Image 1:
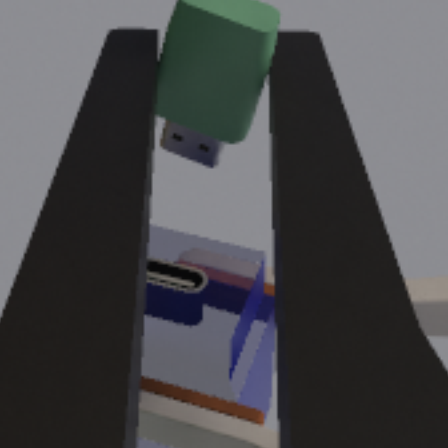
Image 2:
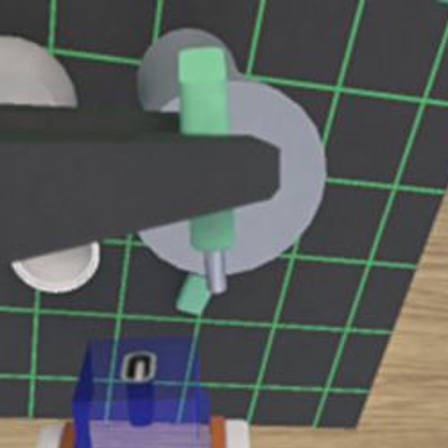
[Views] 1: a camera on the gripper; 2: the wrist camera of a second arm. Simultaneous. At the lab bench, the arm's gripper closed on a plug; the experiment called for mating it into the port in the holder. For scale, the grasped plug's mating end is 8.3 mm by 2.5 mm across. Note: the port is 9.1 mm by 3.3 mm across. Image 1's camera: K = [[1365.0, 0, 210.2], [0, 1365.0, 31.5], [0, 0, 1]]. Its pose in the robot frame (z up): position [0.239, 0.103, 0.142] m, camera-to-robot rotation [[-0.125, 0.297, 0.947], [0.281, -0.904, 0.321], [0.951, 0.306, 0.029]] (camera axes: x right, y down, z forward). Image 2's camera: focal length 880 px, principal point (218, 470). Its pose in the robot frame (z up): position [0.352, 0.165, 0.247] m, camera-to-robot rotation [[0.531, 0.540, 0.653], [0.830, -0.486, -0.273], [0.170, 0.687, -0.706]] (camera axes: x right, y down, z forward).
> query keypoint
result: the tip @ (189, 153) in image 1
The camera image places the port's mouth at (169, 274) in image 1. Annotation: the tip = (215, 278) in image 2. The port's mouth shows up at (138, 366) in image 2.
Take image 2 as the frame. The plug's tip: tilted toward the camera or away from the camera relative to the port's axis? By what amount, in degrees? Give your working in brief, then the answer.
If it were straight, the plug would be seen about 73° from end-on
It's seen about 61° from end-on
Its tail end leans 73 - 61 = 12° toward the camera, so its tip points away from the camera
So: away, 12 degrees
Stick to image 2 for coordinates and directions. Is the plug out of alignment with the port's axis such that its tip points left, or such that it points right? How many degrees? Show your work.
Tip at (215, 278)
20 mm back along its center line: (205, 123)
If it were straight, that would be at (211, 113)
The difference has a component of 7.5 px left
At about 8.53 px/mm, that's 7.5 / 8.53 = 0.9 mm
Its tail end leans asin(0.9 / 20) = 3° that way, so its tip points right
So: right, 3 degrees
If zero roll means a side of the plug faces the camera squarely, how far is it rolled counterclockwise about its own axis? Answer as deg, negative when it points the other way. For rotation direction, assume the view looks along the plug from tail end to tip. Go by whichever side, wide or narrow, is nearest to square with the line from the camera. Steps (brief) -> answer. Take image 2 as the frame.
Across its tip, its midline runs from (206, 278) to (225, 277)
Square to the camera, that would run from (206, 278) to (225, 277)
So it's rolled about 0°
So: 0
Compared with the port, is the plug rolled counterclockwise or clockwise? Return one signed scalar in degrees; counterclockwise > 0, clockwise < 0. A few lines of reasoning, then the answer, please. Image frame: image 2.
Across its tip, its midline runs from (206, 278) to (225, 277)
Matched to the port, that would run from (206, 278) to (225, 277)
So it's rolled about 0°
So: 0
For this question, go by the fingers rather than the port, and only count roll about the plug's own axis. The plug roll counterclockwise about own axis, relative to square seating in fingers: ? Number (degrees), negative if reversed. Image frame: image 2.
-18
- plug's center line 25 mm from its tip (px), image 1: (228, 13)
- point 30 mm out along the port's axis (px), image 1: (167, 96)
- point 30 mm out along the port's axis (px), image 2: (121, 132)
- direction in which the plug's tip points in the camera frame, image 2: [0.06, 0.75, 0.66]
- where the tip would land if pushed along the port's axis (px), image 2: (218, 361)
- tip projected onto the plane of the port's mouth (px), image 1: (189, 217)
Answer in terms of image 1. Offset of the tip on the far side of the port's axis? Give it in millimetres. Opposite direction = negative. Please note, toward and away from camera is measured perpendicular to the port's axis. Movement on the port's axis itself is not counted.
10.5
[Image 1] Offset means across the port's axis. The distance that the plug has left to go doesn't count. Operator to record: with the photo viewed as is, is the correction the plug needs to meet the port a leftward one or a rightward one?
Leftward
